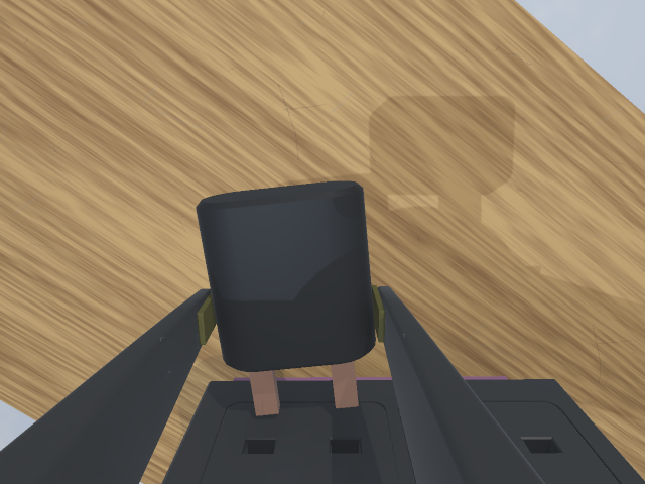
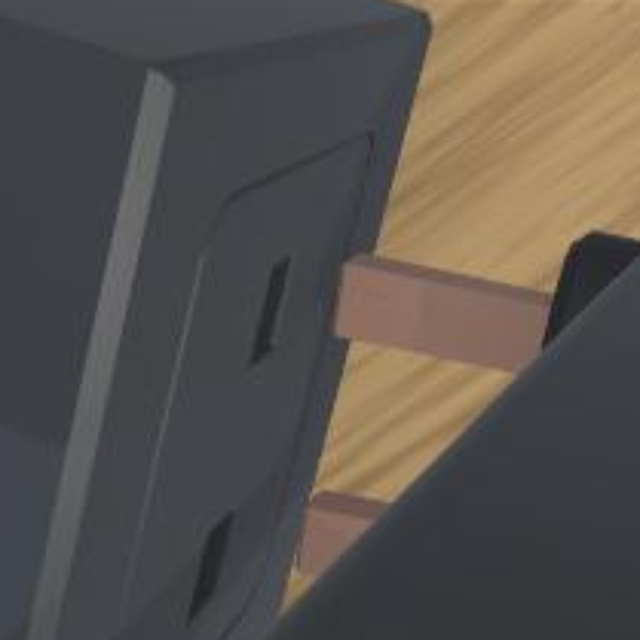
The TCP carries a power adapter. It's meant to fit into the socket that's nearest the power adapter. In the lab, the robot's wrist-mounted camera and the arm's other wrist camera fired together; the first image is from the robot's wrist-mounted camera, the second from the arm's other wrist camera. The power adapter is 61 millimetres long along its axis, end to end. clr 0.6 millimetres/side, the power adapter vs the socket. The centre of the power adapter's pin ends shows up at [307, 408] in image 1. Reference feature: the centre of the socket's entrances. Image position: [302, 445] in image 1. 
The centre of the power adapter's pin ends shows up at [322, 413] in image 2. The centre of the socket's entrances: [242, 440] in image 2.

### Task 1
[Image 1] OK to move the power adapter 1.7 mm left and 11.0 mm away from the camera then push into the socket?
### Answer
No. That move goes the wrong way. Swing the power adapter's tail end 5° right, pivoting on its leading end. Shift the power adapter 1.7 mm left and 11.0 mm toward the camera. Then push it straight in.
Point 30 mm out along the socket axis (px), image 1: [299, 338]
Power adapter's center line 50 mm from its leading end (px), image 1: [284, 234]
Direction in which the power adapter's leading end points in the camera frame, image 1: [0.11, 0.96, 0.25]
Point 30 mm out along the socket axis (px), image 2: [617, 549]
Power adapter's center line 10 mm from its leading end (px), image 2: [439, 438]
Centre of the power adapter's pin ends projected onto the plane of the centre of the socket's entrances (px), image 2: [287, 403]
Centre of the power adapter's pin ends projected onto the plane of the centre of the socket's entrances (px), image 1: [307, 417]
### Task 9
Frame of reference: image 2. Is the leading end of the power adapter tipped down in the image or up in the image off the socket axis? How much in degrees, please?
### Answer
Down, 5°
